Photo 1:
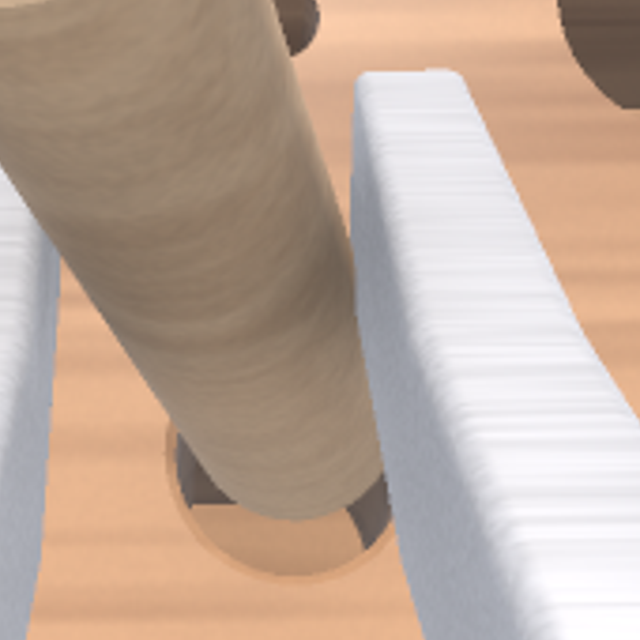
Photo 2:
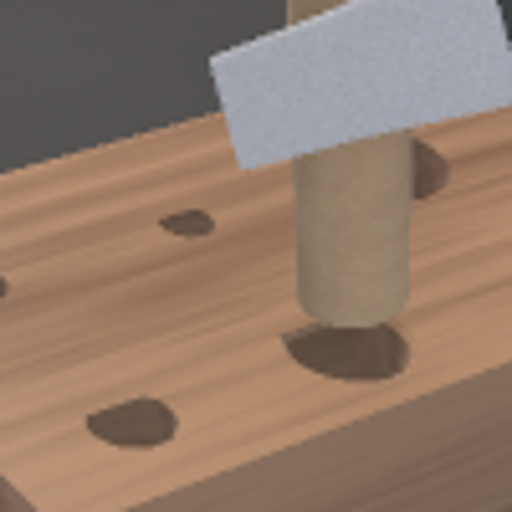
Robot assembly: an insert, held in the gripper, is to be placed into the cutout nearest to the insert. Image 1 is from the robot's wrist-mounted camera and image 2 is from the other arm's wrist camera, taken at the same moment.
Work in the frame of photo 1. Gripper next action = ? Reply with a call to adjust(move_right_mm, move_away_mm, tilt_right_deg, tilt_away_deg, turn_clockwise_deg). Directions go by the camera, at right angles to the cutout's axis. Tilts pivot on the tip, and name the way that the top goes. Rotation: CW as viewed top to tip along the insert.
adjust(0.2, -0.8, 11, 3, 0)
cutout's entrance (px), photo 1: (290, 452)
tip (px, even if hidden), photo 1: (295, 413)
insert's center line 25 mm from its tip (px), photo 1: (244, 307)
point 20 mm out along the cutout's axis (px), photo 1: (305, 374)
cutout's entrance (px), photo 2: (348, 342)
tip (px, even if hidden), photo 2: (352, 294)
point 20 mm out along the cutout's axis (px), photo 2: (368, 227)
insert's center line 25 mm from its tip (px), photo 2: (351, 157)
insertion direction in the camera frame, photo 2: [-0.04, 0.81, 0.58]
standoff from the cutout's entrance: 8.1 mm
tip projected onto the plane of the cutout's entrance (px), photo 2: (345, 339)
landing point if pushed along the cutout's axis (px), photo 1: (289, 442)
